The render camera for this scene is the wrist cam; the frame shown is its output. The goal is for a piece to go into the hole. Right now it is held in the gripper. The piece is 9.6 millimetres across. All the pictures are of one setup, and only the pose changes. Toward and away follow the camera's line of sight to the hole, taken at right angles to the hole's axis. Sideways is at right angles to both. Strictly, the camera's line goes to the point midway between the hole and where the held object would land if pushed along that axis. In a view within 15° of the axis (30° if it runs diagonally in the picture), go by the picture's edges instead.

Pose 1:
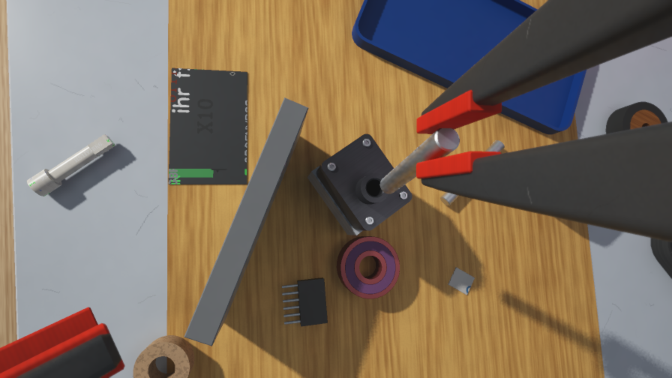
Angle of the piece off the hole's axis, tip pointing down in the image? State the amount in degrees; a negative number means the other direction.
7
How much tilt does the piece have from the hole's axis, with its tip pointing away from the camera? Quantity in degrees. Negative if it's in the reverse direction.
-3
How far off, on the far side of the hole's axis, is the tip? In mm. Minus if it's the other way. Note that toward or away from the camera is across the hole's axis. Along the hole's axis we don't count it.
2
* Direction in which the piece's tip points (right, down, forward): [-0.17, 0.23, 0.96]

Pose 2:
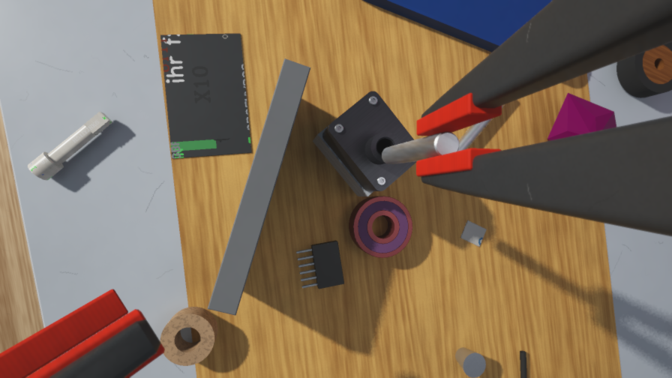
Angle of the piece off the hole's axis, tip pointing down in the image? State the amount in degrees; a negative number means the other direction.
-2
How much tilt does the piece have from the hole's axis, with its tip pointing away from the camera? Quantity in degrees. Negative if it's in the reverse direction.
2
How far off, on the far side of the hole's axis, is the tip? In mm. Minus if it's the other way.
-2
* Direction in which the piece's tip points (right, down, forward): [-0.15, -0.03, 0.99]

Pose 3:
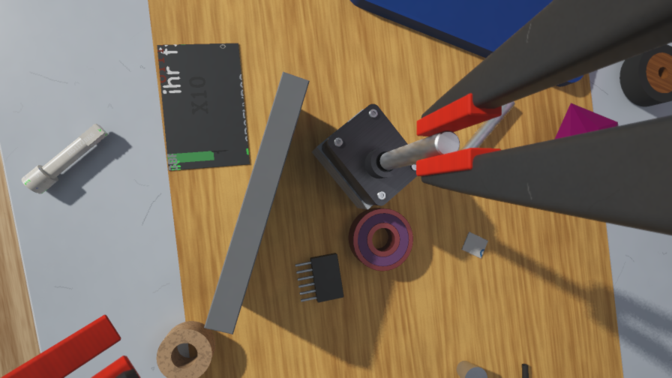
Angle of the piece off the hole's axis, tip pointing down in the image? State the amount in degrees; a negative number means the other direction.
0
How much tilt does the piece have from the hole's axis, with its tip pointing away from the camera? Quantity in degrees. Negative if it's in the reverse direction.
0
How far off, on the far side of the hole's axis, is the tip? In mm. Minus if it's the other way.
0
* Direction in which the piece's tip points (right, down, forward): [-0.17, 0.02, 0.99]

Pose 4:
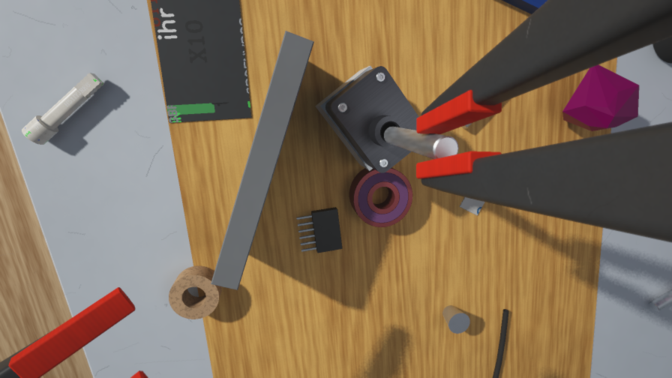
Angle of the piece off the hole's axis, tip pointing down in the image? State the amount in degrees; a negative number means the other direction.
0
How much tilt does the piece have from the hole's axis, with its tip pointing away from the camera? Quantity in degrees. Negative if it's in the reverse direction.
1
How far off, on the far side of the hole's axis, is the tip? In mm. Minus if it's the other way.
1
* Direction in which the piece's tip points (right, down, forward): [-0.13, -0.21, 0.97]

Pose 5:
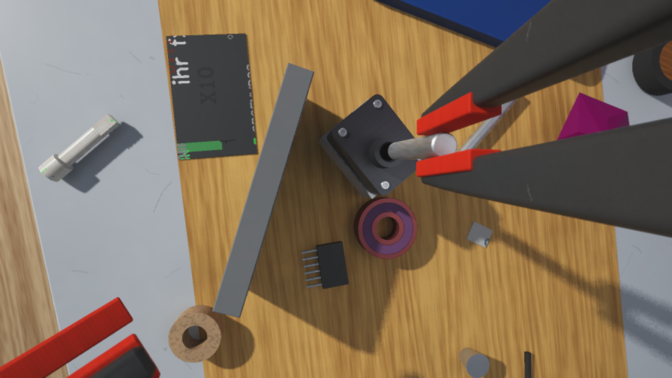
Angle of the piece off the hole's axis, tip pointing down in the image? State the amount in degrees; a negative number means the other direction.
-2
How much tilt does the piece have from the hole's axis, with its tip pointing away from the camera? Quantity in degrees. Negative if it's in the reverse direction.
4
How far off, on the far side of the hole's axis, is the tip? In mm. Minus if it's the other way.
2
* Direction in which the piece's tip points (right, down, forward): [-0.09, -0.07, 0.99]
